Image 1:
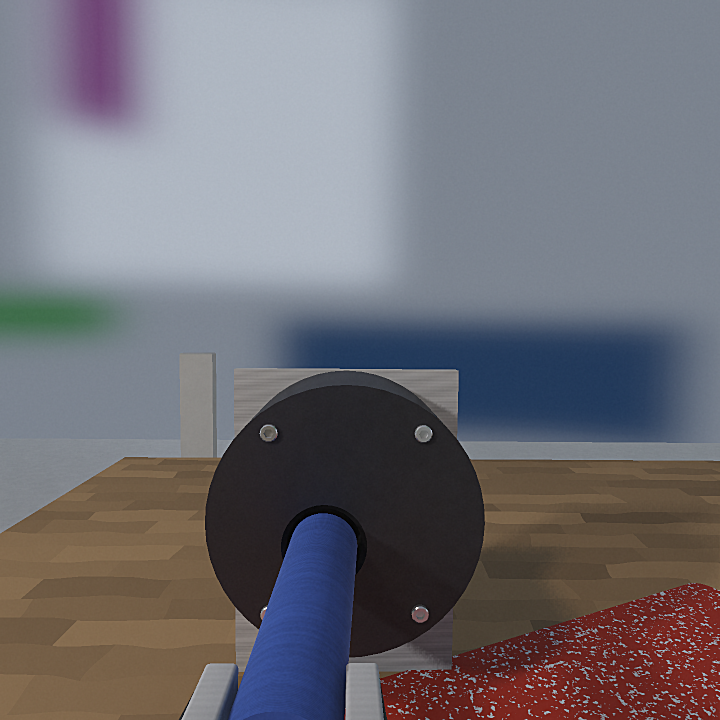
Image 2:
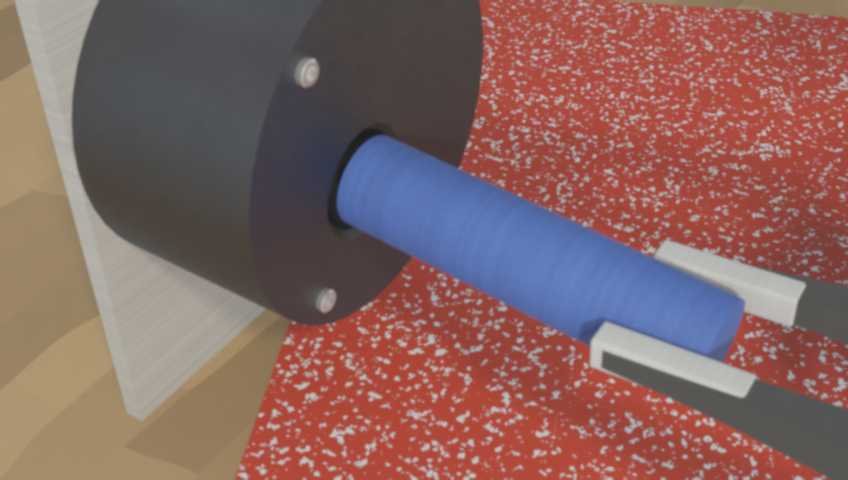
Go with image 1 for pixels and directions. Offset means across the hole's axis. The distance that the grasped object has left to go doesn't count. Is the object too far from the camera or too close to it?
Too close to the camera, by 1.1 mm.

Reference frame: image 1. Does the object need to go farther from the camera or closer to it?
Farther from the camera, by 1.1 mm.

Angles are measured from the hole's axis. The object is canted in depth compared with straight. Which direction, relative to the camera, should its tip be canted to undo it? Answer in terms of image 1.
Away from the camera

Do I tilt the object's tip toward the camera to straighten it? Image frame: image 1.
No.

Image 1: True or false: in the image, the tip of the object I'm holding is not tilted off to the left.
True
